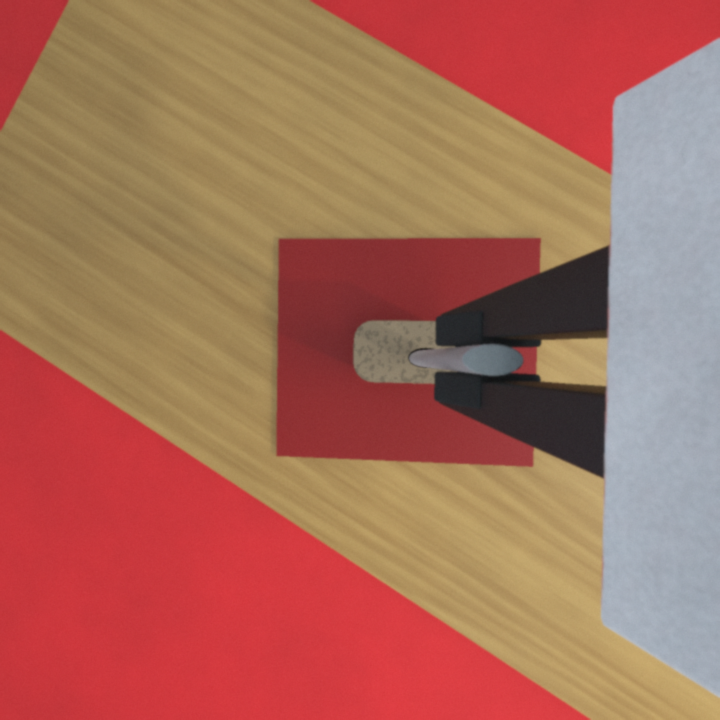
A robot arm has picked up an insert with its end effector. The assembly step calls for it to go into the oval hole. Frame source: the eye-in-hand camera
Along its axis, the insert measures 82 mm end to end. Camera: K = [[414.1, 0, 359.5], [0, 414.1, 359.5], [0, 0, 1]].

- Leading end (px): [425, 358]
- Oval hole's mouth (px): [426, 357]
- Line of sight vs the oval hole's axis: 5°
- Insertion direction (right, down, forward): [0.08, -0.03, 1.00]
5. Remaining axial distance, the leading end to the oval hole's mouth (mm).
Can't tell exactly when looking along the axis: roughly 0 to 16 mm. A side view would settle it.
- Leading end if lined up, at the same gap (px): [427, 358]
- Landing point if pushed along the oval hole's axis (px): [424, 357]
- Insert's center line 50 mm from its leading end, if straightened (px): [437, 363]
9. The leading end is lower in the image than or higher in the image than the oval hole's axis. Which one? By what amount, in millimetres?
0.0 mm
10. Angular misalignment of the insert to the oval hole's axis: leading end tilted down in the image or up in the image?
Down
